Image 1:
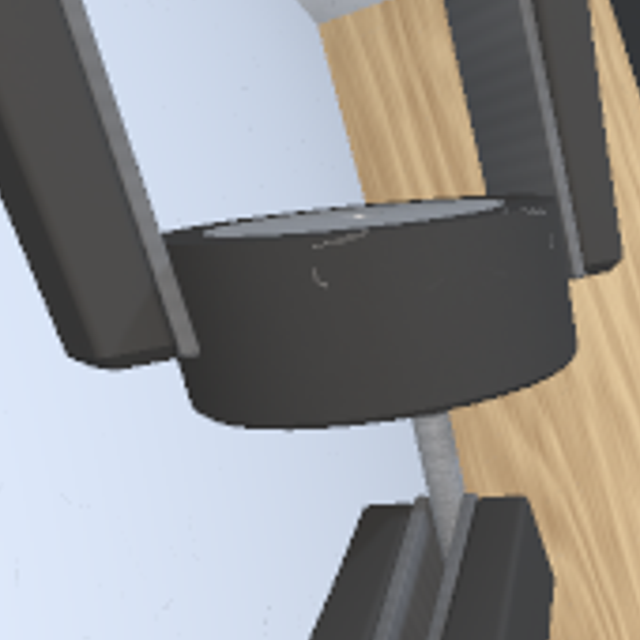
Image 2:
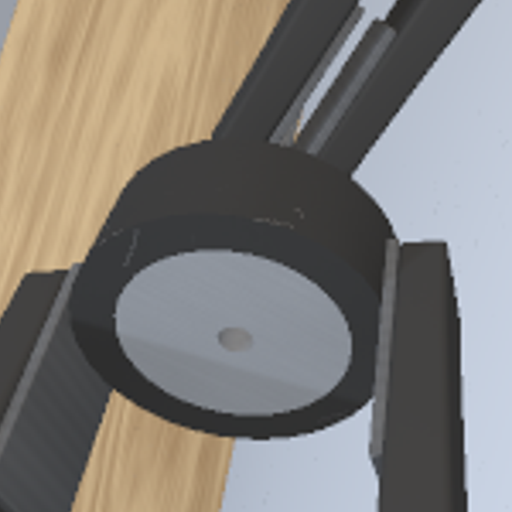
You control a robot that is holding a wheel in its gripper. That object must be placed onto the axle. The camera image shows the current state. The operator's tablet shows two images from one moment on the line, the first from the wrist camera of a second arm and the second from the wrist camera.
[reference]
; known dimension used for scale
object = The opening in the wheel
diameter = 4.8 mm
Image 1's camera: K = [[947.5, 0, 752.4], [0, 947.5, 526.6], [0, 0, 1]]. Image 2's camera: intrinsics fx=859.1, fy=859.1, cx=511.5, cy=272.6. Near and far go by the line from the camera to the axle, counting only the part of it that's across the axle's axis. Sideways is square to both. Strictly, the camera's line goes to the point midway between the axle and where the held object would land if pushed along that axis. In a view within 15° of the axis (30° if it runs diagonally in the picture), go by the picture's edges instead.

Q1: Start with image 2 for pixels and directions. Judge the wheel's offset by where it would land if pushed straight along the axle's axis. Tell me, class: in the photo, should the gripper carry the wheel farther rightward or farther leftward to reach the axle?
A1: It should carry it farther leftward.
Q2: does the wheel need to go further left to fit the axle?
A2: yes
